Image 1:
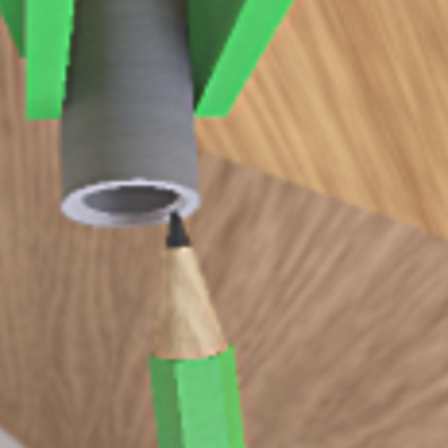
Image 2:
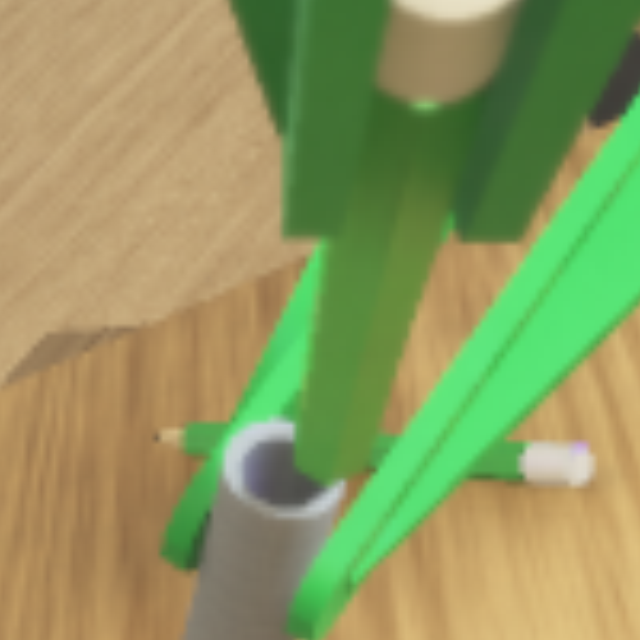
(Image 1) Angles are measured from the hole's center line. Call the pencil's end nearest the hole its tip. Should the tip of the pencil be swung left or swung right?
It should be swung right.
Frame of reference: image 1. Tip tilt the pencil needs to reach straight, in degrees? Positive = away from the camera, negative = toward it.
+26°
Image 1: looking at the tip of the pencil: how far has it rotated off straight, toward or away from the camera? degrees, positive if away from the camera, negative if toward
-26°
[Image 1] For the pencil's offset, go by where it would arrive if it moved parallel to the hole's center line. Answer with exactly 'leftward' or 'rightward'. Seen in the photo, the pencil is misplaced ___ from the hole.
rightward
